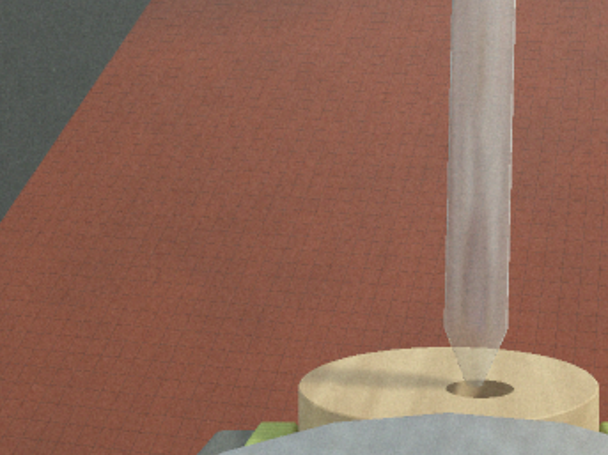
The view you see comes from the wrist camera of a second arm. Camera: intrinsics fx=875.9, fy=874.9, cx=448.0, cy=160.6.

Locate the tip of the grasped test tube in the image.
(474, 384)

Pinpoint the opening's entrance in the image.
(479, 388)

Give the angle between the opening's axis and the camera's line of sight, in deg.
75

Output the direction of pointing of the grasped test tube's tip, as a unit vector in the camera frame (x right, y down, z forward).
[-0.02, 1.00, 0.01]

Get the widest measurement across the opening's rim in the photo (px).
68

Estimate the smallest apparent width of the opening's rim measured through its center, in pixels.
18

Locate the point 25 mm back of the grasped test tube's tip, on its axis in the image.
(478, 233)

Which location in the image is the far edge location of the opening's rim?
(479, 379)

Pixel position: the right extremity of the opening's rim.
(514, 388)

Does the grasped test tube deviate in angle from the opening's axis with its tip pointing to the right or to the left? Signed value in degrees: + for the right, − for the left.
-1

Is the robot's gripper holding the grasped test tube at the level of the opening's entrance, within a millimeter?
yes

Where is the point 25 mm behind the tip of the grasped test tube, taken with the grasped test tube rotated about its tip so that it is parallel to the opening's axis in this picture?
(474, 233)

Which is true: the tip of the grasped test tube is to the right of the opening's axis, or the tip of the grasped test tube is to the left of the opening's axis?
left
